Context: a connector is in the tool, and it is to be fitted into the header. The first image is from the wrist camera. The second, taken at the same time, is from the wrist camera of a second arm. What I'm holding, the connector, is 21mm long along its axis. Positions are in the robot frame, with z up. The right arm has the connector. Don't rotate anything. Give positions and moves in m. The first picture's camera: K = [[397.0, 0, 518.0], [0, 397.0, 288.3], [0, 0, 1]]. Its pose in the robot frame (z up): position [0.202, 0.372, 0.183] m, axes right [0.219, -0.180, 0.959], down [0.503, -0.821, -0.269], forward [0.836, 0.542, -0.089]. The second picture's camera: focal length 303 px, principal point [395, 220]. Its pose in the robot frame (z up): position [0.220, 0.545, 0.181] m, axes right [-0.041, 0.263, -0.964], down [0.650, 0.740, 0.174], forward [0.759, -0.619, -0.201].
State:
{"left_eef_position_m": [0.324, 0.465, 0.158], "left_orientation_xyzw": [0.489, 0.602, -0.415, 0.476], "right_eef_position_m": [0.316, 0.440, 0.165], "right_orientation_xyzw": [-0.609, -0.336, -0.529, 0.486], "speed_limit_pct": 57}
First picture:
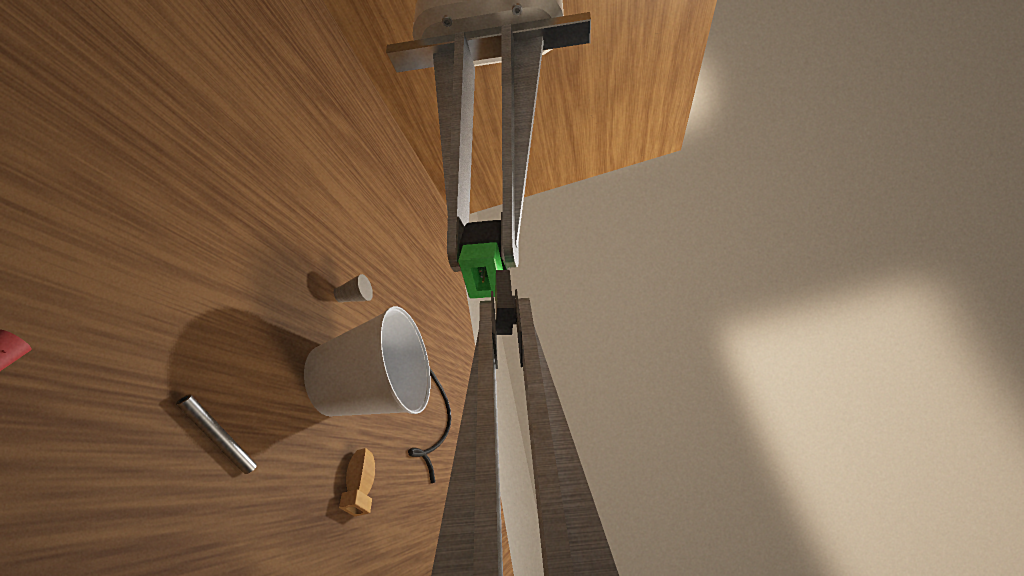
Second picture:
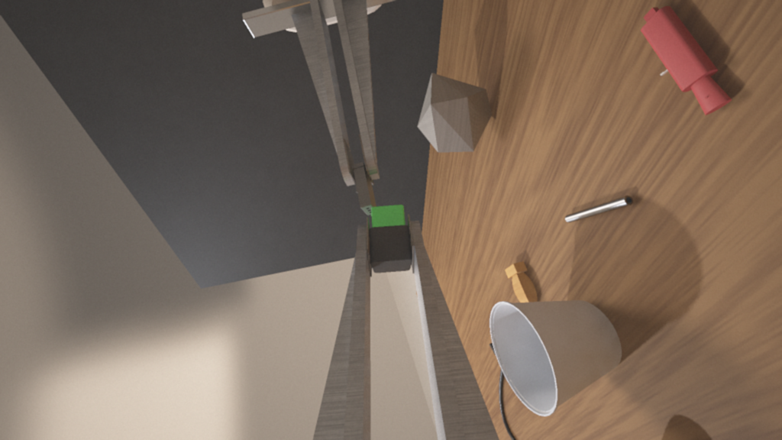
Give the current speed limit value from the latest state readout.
57%
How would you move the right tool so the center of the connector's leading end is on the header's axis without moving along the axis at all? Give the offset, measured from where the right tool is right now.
[0.000, 0.002, -0.008]
